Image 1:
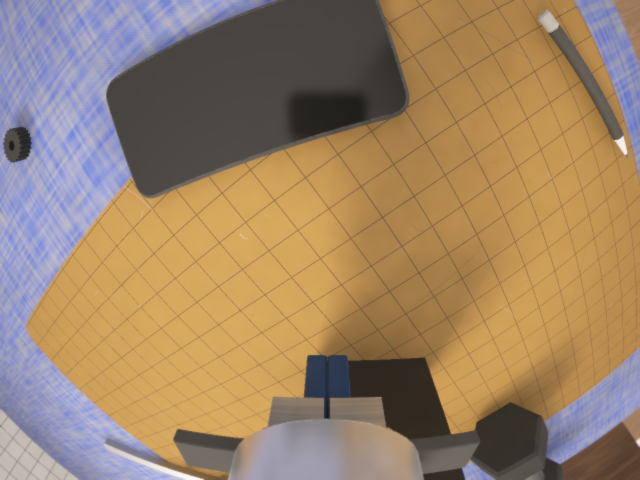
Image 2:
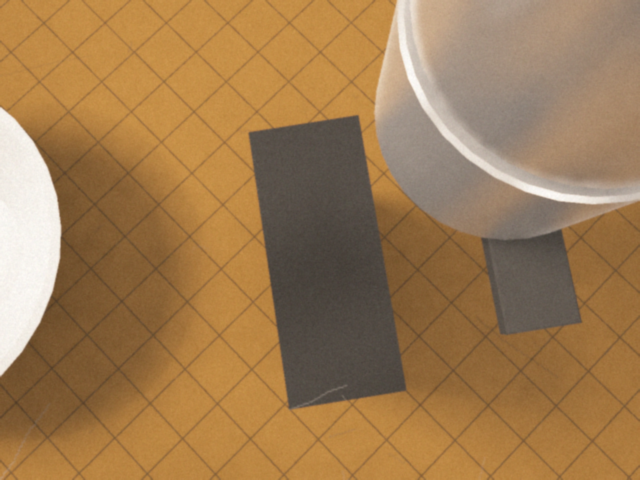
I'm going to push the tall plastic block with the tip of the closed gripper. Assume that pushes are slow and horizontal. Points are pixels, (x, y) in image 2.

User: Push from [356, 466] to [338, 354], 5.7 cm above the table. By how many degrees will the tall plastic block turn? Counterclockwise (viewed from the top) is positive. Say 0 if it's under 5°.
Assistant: 0
